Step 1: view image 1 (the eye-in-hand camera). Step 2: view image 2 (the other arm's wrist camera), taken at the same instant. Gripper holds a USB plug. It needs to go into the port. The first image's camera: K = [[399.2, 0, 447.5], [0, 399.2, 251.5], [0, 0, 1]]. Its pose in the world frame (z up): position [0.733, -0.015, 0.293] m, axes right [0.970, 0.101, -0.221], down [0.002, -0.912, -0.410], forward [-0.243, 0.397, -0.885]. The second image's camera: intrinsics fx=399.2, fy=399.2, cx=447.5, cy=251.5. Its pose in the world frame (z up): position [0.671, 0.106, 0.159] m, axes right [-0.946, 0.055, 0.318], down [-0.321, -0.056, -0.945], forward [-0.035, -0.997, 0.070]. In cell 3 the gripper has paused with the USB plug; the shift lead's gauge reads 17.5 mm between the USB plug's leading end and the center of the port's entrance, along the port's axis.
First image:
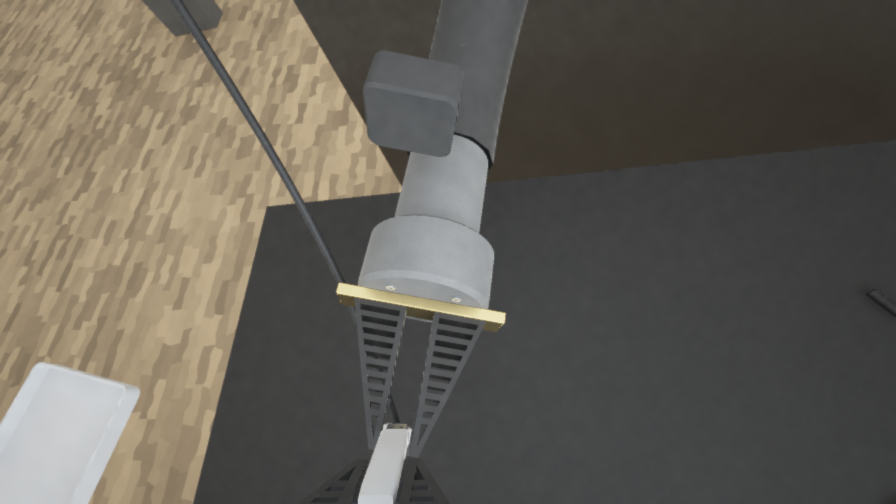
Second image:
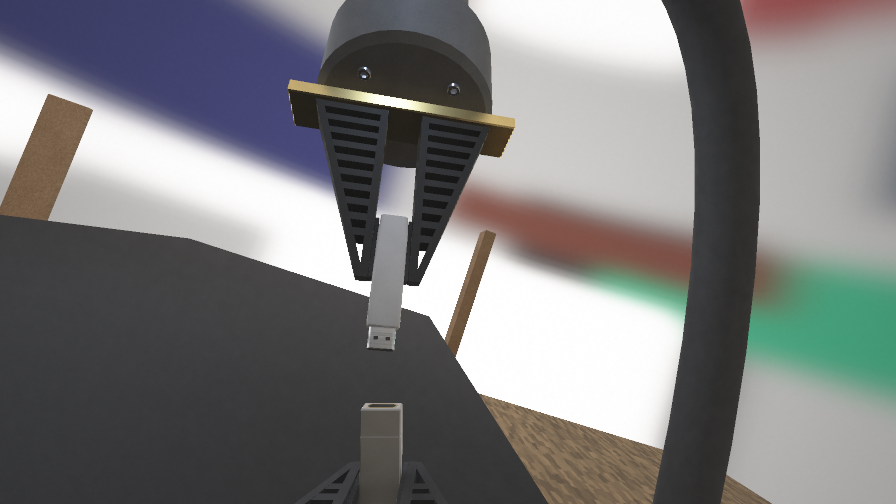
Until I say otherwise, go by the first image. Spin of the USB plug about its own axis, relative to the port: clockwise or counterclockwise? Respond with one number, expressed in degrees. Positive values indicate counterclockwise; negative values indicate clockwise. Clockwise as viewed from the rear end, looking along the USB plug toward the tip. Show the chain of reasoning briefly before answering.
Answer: Across its tip, its midline runs from (387, 426) to (408, 426)
Matched to the port, that would run from (387, 424) to (408, 428)
So it's rolled about 11° counterclockwise
Final answer: 11
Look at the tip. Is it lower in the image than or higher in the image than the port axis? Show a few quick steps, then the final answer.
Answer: Tip at (397, 426), port at (396, 434)
Gap along the axis ≈ 17.5 mm
Pushed straight in, it lands at (398, 425)
Its miss has a component of 8.6 px up in the image
Scale that way ≈ 2.57 px/mm
Offset = 8.6 / 2.57 = 3.3 mm
Final answer: Higher
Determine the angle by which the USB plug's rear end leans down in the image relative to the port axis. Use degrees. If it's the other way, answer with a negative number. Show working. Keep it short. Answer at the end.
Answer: Tip at (397, 426)
30 mm back along its center line: (385, 469)
If it were straight, that would be at (395, 429)
The difference has a component of 41.0 px down in the image
At about 3.54 px/mm, that's 41.0 / 3.54 = 11.6 mm
Its rear end leans asin(11.6 / 30) = 23° that way, so its tip points up in the image
Final answer: 23
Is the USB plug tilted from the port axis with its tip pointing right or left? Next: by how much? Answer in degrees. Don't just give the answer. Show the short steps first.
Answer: Tip at (397, 426)
30 mm back along its center line: (385, 469)
If it were straight, that would be at (395, 429)
The difference has a component of 8.8 px left
At about 3.2 px/mm, that's 8.8 / 3.2 = 2.8 mm
Its rear end leans asin(2.8 / 30) = 5° that way, so its tip points right
Final answer: Right, 5 degrees
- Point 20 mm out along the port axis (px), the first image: (395, 436)
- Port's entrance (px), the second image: (382, 405)
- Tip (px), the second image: (380, 350)
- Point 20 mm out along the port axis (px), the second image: (382, 340)
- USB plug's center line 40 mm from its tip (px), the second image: (392, 235)
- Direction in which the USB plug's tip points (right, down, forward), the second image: [-0.03, 0.89, -0.46]
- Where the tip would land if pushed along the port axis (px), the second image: (379, 409)
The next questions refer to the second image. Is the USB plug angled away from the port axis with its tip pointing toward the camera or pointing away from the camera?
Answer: Toward
